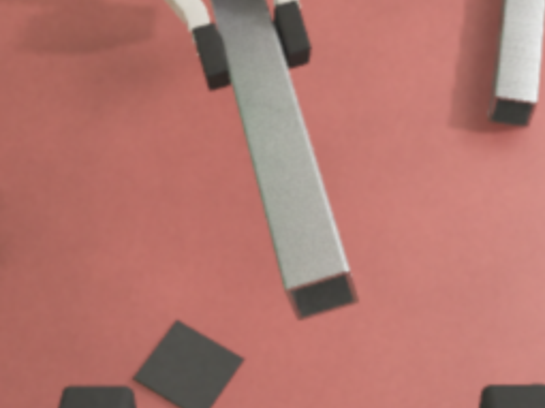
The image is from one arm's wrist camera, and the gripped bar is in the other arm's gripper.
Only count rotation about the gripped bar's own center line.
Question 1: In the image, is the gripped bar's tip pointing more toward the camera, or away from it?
toward
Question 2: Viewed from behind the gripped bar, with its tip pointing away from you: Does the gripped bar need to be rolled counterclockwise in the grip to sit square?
yes
